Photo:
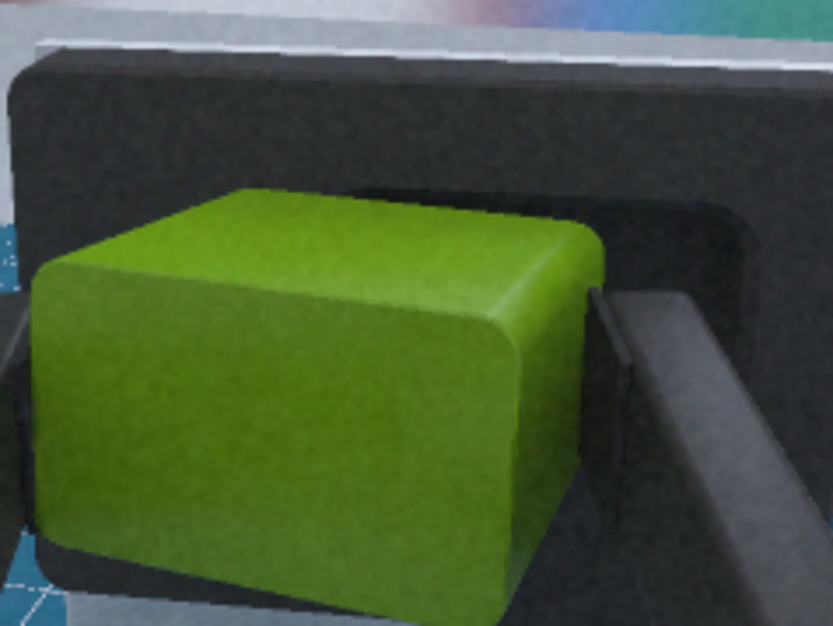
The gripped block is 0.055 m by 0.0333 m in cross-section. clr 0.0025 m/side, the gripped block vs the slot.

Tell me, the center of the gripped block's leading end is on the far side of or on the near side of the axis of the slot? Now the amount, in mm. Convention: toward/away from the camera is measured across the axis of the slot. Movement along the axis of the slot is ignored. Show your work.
Leading end at [401, 320], slot at [527, 332]
Gap along the axis ≈ 9.2 mm
Pushed straight in, it lands at [406, 295]
Its miss has a component of 25.9 px to the near side
Scale that way ≈ 6.34 px/mm
Offset = 25.9 / 6.34 = 4.1 mm
Final answer: 4.1 mm to the near side
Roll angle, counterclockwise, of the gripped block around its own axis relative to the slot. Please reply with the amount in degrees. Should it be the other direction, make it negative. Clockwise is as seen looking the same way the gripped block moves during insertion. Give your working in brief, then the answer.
Across its leading end, its midline runs from [396, 433] to [406, 203]
Matched to the slot, that would run from [395, 433] to [406, 203]
So it's rolled about 0°
Final answer: 0
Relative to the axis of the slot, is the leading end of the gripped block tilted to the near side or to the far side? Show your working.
Leading end at [401, 320]
50 mm back along its center line: [258, 436]
If it were straight, that would be at [364, 506]
The difference has a component of 49.5 px to the near side
At about 8.54 px/mm, that's 49.5 / 8.54 = 5.8 mm
Its back end leans asin(5.8 / 50) = 7° that way, so its leading end points to the far side
Final answer: far side
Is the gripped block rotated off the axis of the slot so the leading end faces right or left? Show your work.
Leading end at [401, 320]
50 mm back along its center line: [258, 436]
If it were straight, that would be at [364, 506]
The difference has a component of 111.5 px left
At about 9.51 px/mm, that's 111.5 / 9.51 = 11.7 mm
Its back end leans asin(11.7 / 50) = 14° that way, so its leading end points right
Final answer: right
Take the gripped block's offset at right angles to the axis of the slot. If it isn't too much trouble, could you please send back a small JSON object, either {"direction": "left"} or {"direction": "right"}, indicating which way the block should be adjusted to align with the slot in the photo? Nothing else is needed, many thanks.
{"direction": "right"}
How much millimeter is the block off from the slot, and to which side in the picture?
18.0 mm to the left
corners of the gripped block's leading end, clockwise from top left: [226, 184], [607, 224], [590, 466], [220, 404]
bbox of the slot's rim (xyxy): [323, 198, 752, 465]
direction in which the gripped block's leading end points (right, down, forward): [0.36, -0.14, 0.92]
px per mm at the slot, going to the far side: 6.3
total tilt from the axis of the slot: 15 degrees
